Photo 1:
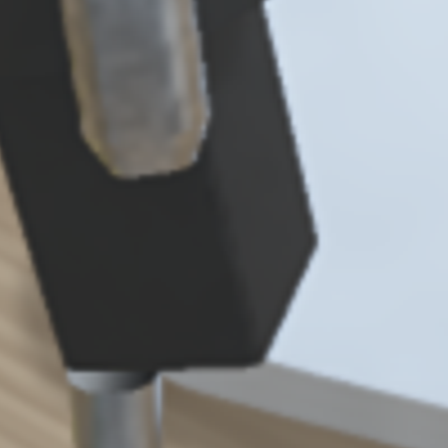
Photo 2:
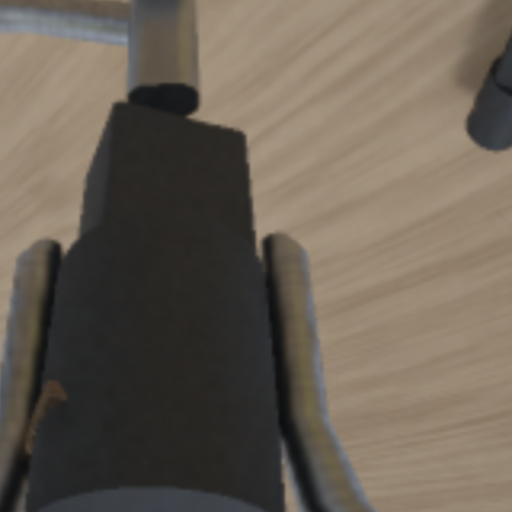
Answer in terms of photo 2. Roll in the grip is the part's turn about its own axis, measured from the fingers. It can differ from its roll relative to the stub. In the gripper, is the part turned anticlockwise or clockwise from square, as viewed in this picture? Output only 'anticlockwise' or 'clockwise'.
clockwise
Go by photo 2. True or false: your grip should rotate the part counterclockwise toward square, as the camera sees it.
True
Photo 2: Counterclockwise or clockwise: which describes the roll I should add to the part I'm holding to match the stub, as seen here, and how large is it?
Counterclockwise, 19.9°.
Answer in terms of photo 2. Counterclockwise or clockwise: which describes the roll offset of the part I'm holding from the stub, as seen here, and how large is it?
Clockwise, 19.9°.
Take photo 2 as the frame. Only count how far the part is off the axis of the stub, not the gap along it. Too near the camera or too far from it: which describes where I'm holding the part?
Too far from it.
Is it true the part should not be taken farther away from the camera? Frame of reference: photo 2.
Yes
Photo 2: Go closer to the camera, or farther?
Closer.
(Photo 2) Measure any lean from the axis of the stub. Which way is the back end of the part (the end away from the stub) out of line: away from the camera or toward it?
Toward it
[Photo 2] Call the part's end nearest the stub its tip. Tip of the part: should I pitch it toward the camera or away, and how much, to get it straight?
Toward, 11.2°
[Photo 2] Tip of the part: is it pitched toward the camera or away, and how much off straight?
Away, 11.2°
